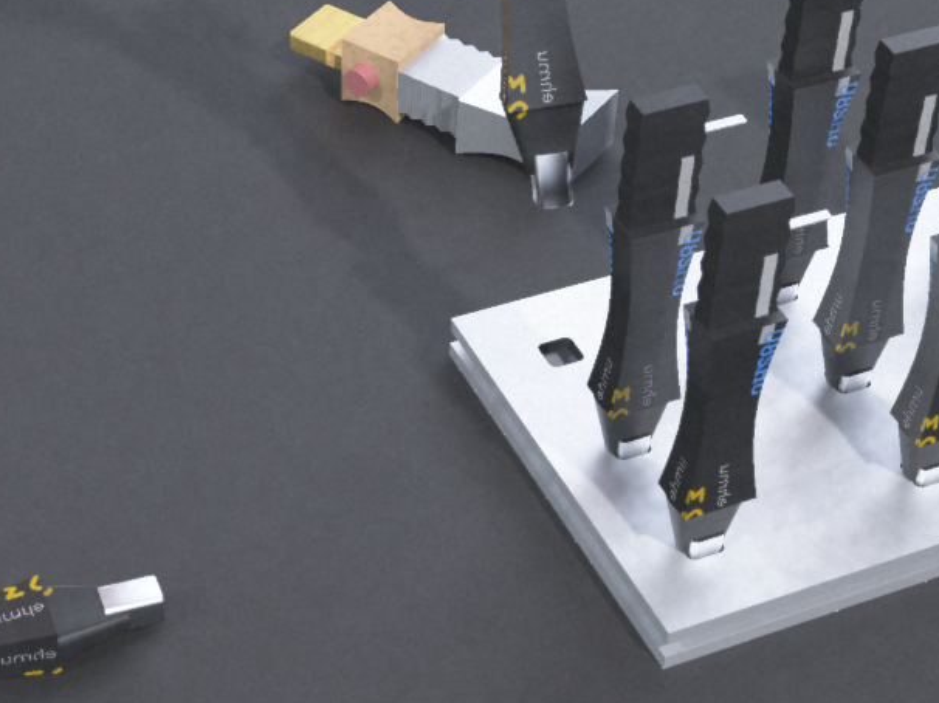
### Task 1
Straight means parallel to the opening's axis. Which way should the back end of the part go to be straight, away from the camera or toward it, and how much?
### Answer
Toward the camera, 19 degrees.
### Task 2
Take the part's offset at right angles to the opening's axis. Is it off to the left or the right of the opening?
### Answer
left
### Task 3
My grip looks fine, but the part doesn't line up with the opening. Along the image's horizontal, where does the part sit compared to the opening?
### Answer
To the left of it.
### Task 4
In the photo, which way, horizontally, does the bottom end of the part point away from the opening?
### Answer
Right
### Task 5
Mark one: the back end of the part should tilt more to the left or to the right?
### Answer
right
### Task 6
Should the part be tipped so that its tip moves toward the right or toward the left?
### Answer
Its tip should move toward the left.
